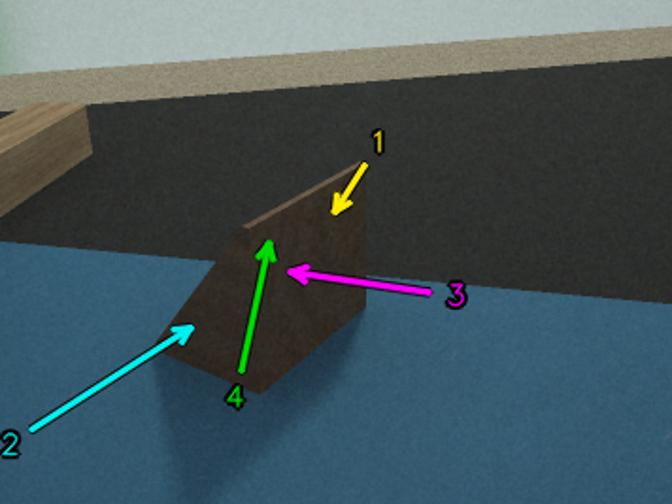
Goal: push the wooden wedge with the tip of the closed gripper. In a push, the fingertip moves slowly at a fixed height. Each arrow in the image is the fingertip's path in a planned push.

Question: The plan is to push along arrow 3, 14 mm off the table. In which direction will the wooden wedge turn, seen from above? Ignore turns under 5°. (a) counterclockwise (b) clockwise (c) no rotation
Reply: a

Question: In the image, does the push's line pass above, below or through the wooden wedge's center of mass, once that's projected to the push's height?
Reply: Above it

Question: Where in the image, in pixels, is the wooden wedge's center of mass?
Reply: (278, 283)

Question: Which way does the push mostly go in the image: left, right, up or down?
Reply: left

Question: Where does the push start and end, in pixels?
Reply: From (429, 292) to (291, 272)
